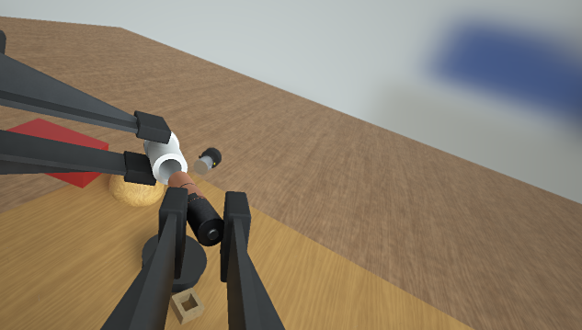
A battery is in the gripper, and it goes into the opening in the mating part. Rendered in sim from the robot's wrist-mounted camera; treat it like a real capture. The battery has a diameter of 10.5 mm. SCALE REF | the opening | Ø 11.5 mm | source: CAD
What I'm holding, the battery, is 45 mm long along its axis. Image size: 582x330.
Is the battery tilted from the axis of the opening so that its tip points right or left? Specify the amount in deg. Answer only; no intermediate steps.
left, 5 deg
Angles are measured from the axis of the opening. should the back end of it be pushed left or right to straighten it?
left
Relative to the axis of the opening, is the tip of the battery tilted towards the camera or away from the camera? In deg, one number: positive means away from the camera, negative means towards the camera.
5
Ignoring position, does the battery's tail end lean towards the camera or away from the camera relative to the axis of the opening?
towards
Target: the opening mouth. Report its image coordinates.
(170, 169)
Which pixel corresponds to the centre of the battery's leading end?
(179, 181)
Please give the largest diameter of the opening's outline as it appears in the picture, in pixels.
24 px
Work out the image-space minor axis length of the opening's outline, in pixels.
20 px
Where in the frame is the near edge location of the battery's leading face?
(175, 172)
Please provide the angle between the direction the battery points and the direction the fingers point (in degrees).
21 deg
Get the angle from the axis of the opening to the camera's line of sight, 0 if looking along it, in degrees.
28 deg
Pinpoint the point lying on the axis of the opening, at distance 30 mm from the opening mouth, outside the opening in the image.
(182, 202)
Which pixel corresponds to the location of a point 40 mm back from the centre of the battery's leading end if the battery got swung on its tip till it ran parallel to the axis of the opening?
(201, 238)
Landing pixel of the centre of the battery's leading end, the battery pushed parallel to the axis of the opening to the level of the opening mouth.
(174, 169)
